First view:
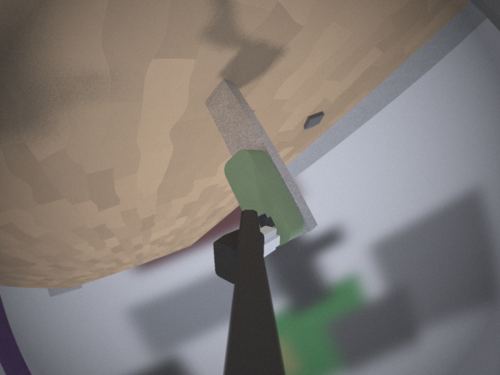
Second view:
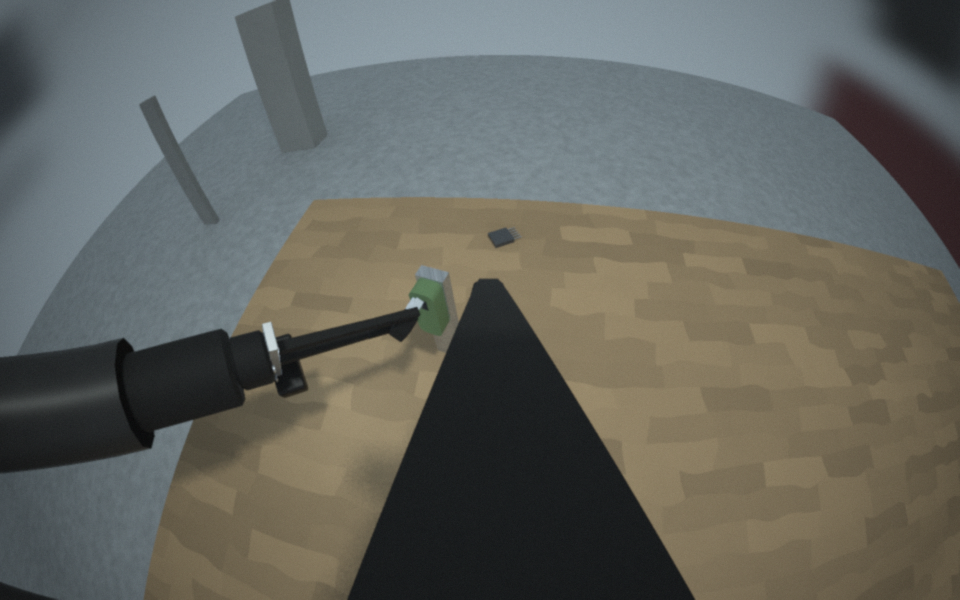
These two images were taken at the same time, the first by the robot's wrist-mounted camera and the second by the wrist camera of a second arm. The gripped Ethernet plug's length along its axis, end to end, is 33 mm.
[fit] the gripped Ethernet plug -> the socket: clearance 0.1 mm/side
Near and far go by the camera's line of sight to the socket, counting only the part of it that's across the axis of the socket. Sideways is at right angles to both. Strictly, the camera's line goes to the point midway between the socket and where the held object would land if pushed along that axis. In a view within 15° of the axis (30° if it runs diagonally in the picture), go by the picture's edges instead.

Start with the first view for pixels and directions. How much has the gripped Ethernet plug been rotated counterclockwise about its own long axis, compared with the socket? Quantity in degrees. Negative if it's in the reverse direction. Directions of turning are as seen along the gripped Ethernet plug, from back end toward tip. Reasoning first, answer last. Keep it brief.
Across its tip, its midline runs from [270, 247] to [271, 226]
Matched to the socket, that would run from [275, 247] to [265, 227]
So it's rolled about 35° clockwise
Answer: -35
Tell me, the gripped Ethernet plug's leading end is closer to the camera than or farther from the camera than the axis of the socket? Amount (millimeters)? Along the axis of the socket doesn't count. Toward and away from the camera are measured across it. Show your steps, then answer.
The first view: tip at [270, 237], socket at [265, 224]
The second view: tip at [417, 302], socket at [423, 305]
Let g be the gap along the axis, d the offset away from the first view's camera, and s the offset downward in the first view
s ≈ 7.3 mm
In the first view it looks 0.2 mm out along the axis: 0.62 g + 0.78 d - 0.04 s = 0.2
In the second view it looks 0.3 mm out along the axis: 0.88 g - 0.24 d - 0.42 s = 0.3
Solving: g = 3.3 mm, d = -2.0 mm
Answer: Closer, 2.0 mm
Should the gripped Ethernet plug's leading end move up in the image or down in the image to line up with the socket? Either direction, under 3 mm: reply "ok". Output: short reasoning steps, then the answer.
Tip at [270, 237], socket at [265, 224]
Gap along the axis ≈ 3.2 mm
Pushed straight in, it lands at [274, 235]
Its miss has a component of 13.7 px down in the image
Scale that way ≈ 1.88 px/mm
Offset = 13.7 / 1.88 = 7.3 mm
Answer: Up
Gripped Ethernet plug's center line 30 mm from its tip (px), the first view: [229, 260]
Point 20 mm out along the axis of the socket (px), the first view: [240, 236]
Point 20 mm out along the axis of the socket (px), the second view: [412, 324]
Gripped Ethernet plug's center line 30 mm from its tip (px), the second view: [399, 332]
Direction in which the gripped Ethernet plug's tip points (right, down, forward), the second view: [0.37, -0.74, 0.56]
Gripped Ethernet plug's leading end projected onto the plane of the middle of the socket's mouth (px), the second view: [419, 299]
